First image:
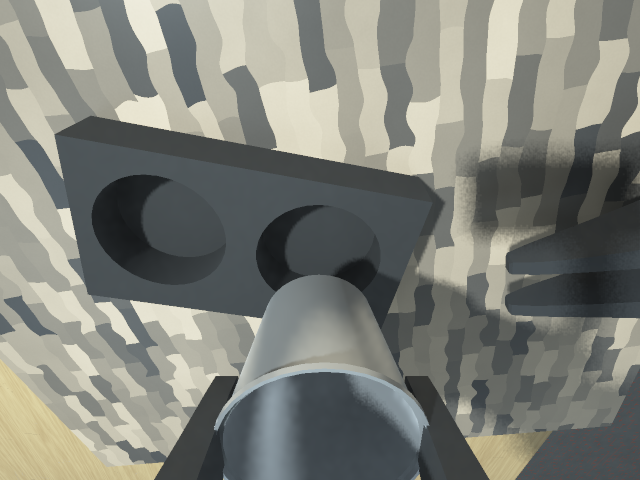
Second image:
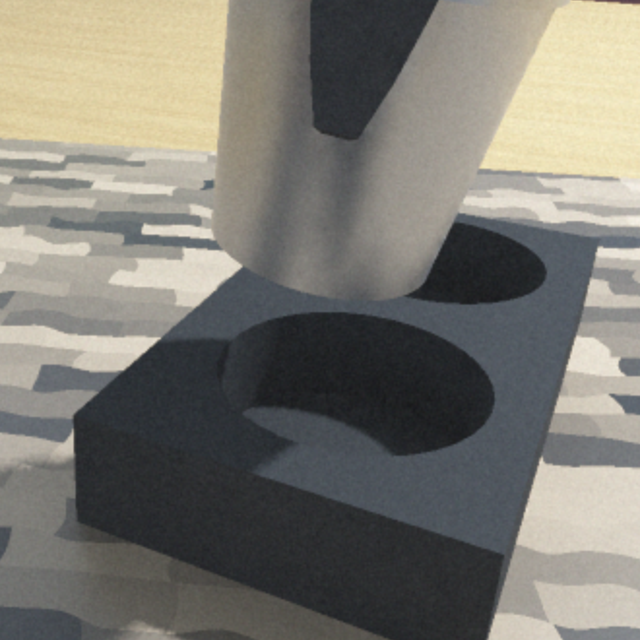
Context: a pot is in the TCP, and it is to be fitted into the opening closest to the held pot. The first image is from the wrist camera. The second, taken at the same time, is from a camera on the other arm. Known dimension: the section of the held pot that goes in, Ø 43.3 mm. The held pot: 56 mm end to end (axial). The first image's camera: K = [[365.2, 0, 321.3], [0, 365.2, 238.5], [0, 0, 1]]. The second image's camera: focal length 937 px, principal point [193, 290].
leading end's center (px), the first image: [318, 321]
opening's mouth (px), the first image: [318, 259]
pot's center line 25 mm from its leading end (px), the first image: [319, 366]
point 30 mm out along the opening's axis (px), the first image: [317, 306]
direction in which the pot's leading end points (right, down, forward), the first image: [-0.03, -0.42, 0.91]
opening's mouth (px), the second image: [353, 374]
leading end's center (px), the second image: [319, 242]
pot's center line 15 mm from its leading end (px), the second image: [337, 172]
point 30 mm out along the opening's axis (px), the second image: [369, 241]
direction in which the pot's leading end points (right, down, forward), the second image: [-0.17, 0.85, 0.49]
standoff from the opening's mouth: 28.5 mm
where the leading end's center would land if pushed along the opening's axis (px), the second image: [307, 367]
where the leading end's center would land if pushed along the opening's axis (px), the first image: [318, 276]
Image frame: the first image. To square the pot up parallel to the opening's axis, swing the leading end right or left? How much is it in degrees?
right, 1 deg
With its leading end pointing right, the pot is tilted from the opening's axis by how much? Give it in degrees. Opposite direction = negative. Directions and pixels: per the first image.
-1
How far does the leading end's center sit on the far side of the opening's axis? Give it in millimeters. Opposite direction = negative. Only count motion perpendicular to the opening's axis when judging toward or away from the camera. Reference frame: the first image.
9.6
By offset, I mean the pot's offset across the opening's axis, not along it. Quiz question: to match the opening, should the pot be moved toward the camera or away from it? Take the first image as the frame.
Toward it
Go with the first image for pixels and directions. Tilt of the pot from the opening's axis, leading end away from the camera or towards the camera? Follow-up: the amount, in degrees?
away, 9 deg
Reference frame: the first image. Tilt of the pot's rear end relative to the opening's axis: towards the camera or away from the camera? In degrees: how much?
towards, 9 deg
